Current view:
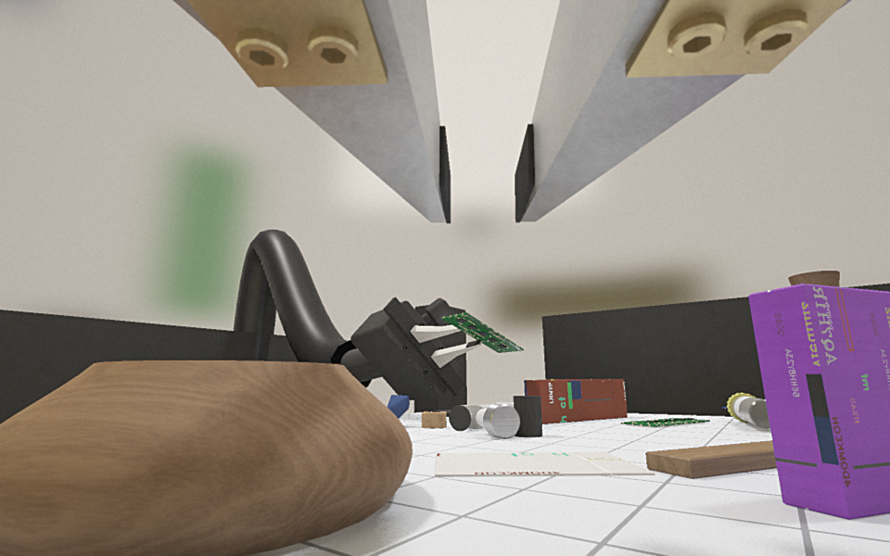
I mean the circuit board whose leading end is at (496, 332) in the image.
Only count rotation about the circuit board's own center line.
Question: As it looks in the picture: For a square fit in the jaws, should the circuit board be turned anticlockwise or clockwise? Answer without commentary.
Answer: clockwise
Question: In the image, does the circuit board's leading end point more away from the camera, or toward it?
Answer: toward
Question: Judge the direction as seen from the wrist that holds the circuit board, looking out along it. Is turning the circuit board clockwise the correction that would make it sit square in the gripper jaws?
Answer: no
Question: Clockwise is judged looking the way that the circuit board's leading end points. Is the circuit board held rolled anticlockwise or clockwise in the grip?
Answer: clockwise
